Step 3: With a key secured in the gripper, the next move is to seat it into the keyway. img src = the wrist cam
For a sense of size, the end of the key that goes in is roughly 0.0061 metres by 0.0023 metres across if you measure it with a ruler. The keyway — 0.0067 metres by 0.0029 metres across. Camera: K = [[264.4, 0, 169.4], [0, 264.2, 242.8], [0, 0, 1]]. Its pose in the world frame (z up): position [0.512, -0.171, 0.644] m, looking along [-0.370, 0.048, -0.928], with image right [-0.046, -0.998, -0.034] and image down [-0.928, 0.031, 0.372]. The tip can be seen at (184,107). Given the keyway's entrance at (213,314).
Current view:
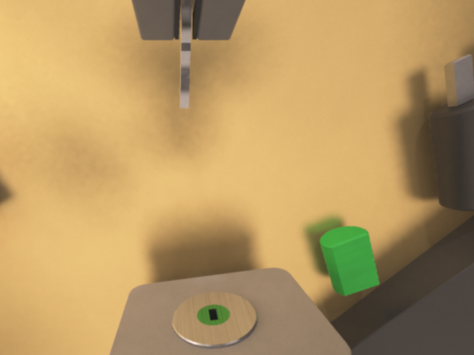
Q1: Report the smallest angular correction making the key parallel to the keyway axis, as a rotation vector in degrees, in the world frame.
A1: [0, 3, 10]

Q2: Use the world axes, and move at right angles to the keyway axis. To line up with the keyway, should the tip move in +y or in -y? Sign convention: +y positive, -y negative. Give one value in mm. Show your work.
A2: Move right ≈ 0.6 mm, along [0.12, -0.99, 0.03]
Move away from the camera ≈ -0.9 mm, along [0.00, -0.03, -1.00]
y: 0.6 × -0.99 + -0.9 × -0.03 = -0.6 mm
So: -0.6

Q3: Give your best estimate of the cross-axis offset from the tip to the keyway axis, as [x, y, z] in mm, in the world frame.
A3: [0.1, -0.5, 0.9]

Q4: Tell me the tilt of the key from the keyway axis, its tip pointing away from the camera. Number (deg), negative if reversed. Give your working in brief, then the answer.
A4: If it were straight, the key would be seen about 95° from end-on
It's seen about 92° from end-on
Its rear end leans 95 - 92 = 3° towards the camera, so its tip points away from the camera
So: 3

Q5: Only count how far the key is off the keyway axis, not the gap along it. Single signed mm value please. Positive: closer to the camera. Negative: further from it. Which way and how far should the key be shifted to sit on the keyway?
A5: 0.9

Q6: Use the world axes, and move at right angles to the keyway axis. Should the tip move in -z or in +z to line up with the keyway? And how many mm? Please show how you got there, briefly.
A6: Move right ≈ 0.6 mm, along [0.12, -0.99, 0.03]
Move away from the camera ≈ -0.9 mm, along [0.00, -0.03, -1.00]
z: 0.6 × 0.03 + -0.9 × -1.0 = 0.9 mm
So: +z, 0.9 mm

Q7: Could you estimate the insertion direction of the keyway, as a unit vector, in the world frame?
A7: [-0.99, -0.12, 0.00]

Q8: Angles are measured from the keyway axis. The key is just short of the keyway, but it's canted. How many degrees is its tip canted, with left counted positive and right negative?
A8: +10°

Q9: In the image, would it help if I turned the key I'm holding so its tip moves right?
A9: Yes
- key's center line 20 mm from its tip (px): (186,17)
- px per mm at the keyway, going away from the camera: 1.7
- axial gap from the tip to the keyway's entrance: 69.6 mm
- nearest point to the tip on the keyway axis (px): (186,107)
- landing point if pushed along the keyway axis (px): (211,313)
